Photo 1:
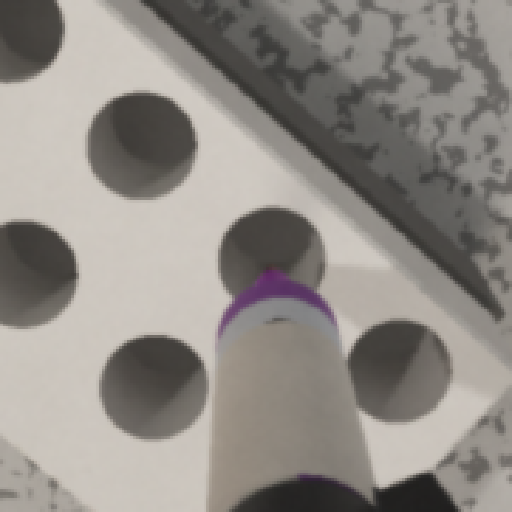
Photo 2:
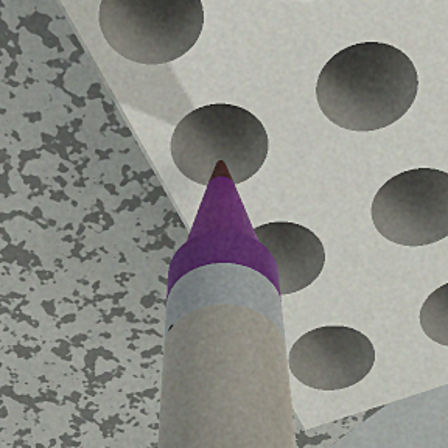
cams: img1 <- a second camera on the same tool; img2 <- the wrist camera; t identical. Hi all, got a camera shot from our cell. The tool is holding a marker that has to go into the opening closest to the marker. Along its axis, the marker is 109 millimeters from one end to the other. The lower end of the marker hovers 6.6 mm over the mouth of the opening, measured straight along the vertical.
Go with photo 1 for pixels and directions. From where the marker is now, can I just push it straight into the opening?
Not yet. Tilt the marker's tail end 2° left, pivoting on its leading end. Then push it straight in.

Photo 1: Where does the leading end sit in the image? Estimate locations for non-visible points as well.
[271, 270]

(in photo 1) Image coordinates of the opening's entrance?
[272, 260]

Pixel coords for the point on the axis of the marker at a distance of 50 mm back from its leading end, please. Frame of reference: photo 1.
[281, 376]

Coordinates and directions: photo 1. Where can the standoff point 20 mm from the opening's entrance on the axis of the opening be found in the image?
[270, 293]

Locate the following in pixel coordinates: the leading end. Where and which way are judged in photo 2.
[220, 164]

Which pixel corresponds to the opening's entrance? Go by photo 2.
[219, 146]

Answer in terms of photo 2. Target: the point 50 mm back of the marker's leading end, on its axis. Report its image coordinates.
[224, 334]

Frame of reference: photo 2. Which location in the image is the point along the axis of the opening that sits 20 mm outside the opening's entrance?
[223, 202]

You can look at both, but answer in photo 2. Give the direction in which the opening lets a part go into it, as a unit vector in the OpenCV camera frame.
[0.01, -0.46, 0.89]

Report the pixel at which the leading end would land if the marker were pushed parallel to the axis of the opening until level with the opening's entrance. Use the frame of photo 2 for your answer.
[219, 146]

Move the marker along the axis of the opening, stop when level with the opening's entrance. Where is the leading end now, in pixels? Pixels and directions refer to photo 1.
[271, 260]
